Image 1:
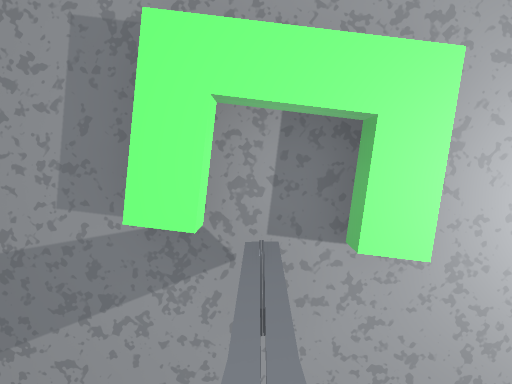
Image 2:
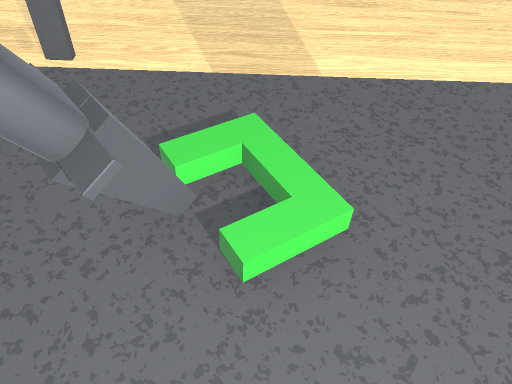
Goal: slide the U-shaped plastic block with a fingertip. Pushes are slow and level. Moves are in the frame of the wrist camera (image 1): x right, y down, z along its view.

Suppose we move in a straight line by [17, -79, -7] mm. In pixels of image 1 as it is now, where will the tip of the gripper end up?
[306, 55]

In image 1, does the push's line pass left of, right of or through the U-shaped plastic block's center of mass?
Through it

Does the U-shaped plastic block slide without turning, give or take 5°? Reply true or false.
true

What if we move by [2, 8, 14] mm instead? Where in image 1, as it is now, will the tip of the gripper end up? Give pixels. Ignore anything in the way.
[266, 267]

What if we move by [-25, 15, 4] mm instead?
[201, 287]
